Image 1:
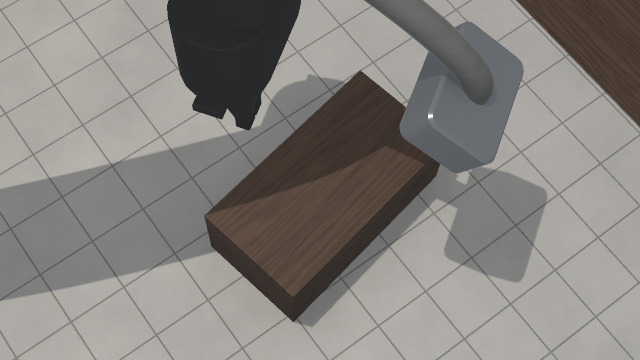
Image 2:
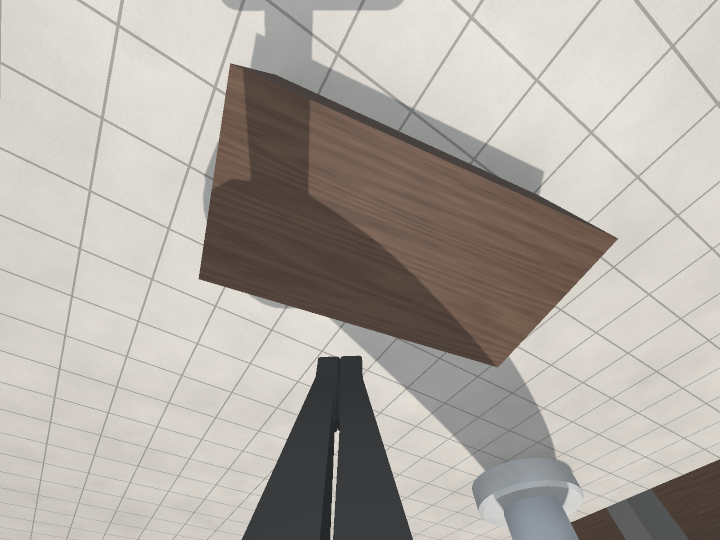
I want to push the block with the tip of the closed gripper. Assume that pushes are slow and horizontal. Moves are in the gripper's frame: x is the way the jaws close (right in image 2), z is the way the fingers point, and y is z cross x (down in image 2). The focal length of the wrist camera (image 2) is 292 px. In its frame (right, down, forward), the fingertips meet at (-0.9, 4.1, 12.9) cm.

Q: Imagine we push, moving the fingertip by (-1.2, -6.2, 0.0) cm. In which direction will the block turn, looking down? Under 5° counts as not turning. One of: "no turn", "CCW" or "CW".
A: CW
